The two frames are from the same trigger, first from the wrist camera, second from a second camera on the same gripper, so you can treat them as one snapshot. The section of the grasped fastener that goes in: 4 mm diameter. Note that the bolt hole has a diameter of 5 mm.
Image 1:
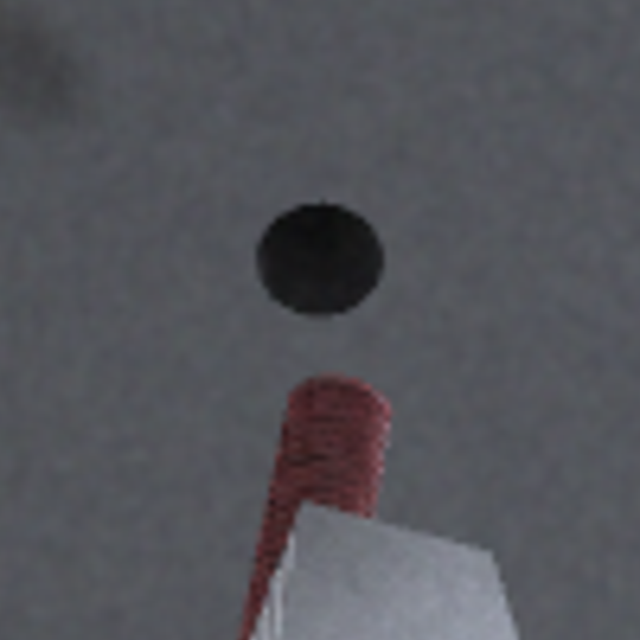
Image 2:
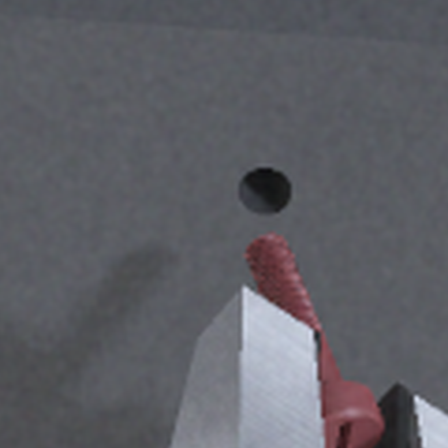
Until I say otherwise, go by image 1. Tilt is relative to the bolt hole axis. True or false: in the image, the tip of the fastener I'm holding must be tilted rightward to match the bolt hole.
False

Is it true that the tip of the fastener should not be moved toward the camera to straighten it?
Yes

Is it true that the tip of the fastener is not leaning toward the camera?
No

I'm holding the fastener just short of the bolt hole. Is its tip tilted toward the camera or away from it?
Toward the camera.
